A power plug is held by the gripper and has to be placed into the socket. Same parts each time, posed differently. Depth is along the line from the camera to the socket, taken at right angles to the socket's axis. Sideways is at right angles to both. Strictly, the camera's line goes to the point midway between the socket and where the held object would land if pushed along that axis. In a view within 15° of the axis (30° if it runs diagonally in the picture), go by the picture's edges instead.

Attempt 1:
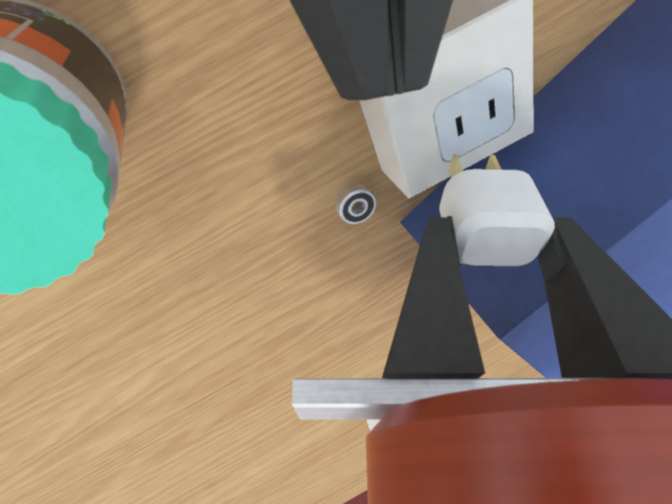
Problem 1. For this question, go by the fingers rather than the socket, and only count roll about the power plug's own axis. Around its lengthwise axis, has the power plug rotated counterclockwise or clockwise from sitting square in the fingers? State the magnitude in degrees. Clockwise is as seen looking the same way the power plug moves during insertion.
clockwise, 1 degree
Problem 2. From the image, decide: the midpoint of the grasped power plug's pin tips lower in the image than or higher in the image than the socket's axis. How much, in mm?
lower, 12.5 mm
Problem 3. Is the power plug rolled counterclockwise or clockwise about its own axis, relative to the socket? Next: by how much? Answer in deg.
clockwise, 20 degrees
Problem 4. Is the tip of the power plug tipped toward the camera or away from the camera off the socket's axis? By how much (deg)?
away, 12 degrees
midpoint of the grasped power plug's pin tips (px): (471, 161)
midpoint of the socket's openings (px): (475, 117)
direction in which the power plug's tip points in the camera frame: [0.00, -0.74, 0.68]
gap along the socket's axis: 7.7 mm

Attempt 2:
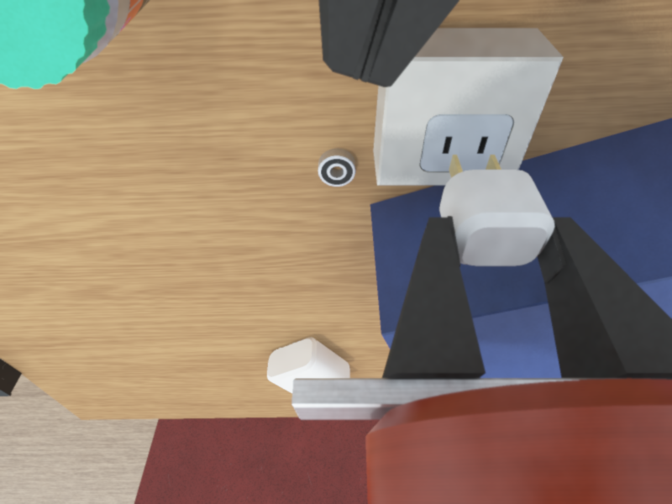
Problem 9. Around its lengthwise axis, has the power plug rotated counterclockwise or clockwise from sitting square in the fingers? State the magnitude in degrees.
0 degrees
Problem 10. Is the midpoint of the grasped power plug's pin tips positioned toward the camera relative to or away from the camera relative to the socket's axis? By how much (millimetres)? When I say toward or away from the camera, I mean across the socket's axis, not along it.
0.0 mm
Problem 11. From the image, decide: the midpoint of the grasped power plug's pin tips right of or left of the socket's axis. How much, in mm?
0.0 mm
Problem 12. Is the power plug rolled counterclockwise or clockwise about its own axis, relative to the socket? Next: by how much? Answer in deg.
0 degrees
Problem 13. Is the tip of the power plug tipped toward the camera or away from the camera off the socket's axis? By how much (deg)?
0 degrees
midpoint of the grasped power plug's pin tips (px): (471, 161)
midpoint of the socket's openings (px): (464, 145)
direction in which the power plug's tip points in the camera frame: [0.00, -0.74, 0.68]
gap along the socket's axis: 10.1 mm

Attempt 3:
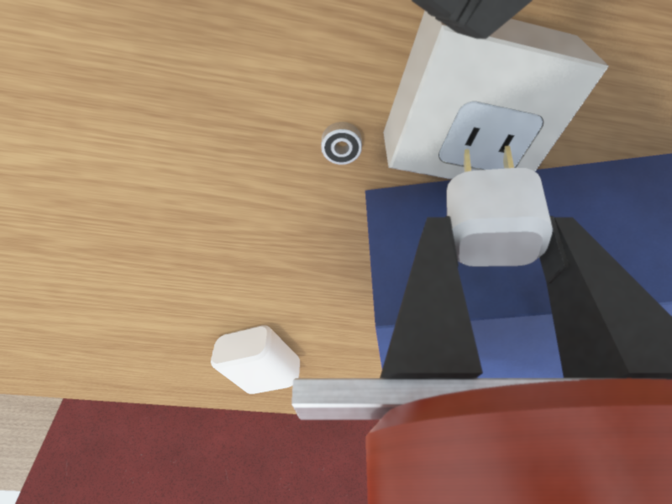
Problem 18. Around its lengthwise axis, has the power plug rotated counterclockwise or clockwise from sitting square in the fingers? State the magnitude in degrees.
counterclockwise, 12 degrees
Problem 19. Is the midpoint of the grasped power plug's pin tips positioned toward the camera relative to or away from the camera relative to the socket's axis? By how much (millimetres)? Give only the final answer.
0.0 mm
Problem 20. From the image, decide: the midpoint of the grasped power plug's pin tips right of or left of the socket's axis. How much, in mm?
left, 2.7 mm
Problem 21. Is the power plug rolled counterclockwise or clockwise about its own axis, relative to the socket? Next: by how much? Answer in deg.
counterclockwise, 24 degrees
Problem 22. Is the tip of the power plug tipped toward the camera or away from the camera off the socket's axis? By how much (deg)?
toward, 1 degree
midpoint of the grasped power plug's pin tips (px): (486, 154)
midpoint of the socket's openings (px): (489, 140)
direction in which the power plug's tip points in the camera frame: [0.12, -0.80, 0.59]
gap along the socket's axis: 6.1 mm

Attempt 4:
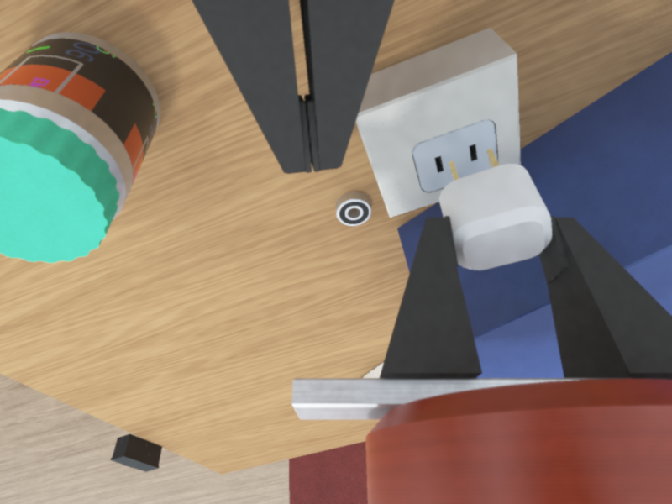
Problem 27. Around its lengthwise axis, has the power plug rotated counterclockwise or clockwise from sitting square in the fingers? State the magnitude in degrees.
counterclockwise, 24 degrees
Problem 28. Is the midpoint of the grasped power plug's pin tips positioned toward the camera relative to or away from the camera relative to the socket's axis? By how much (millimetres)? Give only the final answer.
toward, 3.8 mm
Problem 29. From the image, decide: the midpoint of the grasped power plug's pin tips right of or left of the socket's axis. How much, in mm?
right, 3.9 mm
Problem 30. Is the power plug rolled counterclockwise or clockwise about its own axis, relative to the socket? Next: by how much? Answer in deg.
counterclockwise, 4 degrees
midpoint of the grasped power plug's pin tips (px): (471, 161)
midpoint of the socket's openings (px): (456, 158)
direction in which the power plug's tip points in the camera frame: [0.00, -0.74, 0.68]
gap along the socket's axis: 10.2 mm

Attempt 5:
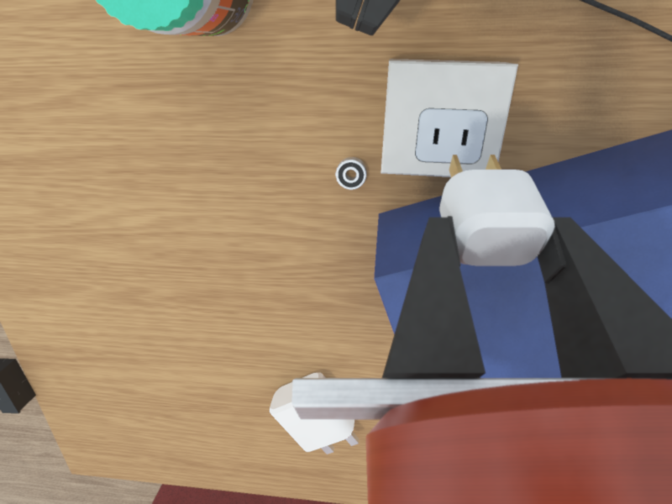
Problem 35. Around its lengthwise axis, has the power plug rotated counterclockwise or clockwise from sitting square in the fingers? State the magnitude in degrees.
0 degrees
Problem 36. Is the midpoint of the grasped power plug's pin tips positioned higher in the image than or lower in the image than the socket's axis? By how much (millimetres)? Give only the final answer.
higher, 1.7 mm
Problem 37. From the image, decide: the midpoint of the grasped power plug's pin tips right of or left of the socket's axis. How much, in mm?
right, 0.4 mm
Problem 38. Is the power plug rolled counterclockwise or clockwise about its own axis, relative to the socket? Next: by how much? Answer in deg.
0 degrees
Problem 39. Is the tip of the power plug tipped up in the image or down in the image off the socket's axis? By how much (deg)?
up, 21 degrees
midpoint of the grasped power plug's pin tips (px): (471, 161)
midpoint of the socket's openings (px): (450, 136)
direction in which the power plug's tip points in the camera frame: [0.00, -0.74, 0.68]
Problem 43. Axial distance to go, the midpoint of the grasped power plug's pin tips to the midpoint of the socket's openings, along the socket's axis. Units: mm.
Hard to tell from nearly end-on: probably 39 to 60 mm. A look from the side would settle it.

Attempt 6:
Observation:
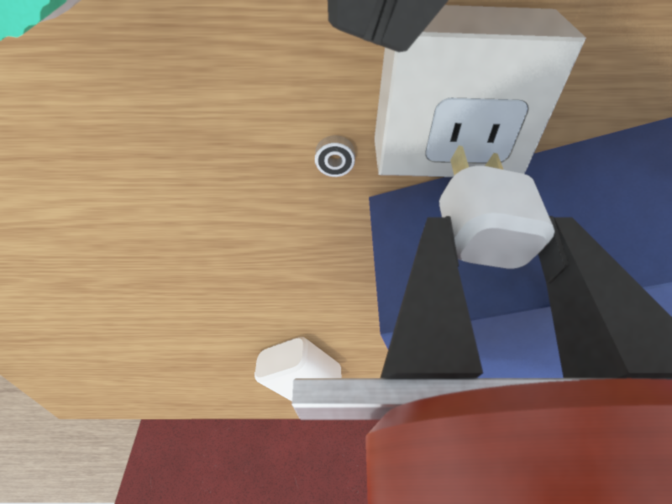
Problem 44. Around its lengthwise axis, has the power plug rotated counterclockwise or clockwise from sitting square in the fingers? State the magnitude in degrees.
clockwise, 13 degrees
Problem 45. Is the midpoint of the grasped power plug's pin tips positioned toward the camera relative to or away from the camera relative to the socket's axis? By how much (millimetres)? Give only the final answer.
away, 5.4 mm
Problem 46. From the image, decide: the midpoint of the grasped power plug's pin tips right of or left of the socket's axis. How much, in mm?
left, 3.0 mm
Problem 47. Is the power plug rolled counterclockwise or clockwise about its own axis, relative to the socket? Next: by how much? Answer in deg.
clockwise, 11 degrees
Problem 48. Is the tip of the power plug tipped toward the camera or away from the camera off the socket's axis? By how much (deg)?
toward, 4 degrees
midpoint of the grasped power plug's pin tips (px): (473, 156)
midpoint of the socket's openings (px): (474, 133)
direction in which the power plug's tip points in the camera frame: [0.01, -0.79, 0.62]
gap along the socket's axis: 4.3 mm

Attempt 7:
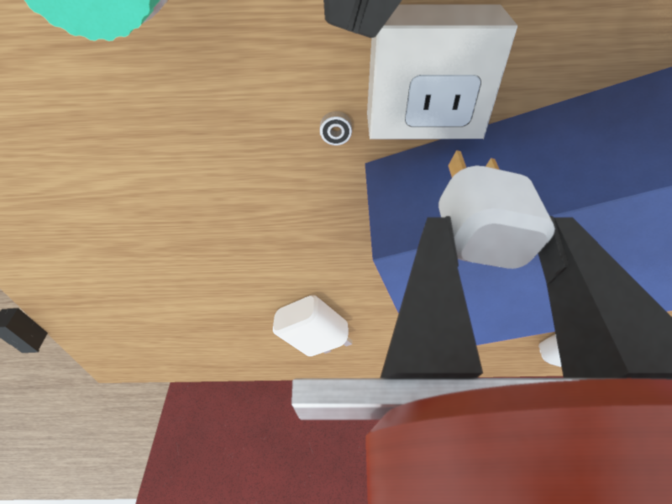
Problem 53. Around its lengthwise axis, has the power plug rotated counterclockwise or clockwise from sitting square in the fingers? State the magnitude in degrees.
clockwise, 14 degrees
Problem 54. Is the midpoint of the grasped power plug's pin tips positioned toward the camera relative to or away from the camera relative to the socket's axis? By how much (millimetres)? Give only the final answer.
toward, 3.9 mm
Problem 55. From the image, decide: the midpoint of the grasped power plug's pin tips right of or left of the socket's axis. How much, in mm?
right, 2.6 mm
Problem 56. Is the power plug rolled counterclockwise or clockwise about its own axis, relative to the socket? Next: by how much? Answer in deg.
clockwise, 14 degrees
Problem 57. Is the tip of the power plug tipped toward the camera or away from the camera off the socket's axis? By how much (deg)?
0 degrees
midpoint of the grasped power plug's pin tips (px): (471, 161)
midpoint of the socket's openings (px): (441, 102)
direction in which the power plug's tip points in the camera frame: [0.00, -0.74, 0.68]
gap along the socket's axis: 50.5 mm

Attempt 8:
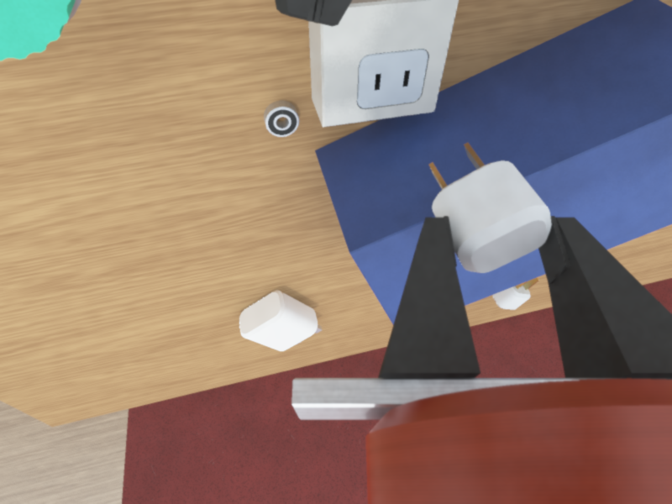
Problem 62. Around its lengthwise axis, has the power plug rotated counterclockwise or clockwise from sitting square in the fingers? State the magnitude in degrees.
counterclockwise, 28 degrees
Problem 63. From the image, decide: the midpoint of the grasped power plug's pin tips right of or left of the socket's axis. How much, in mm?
right, 2.2 mm
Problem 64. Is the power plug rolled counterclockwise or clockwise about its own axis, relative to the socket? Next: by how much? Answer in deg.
counterclockwise, 29 degrees
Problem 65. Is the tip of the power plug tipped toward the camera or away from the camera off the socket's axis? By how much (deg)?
0 degrees
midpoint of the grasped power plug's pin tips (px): (449, 158)
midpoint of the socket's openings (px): (392, 80)
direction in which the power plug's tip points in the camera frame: [-0.24, -0.76, 0.61]
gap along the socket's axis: 55.3 mm
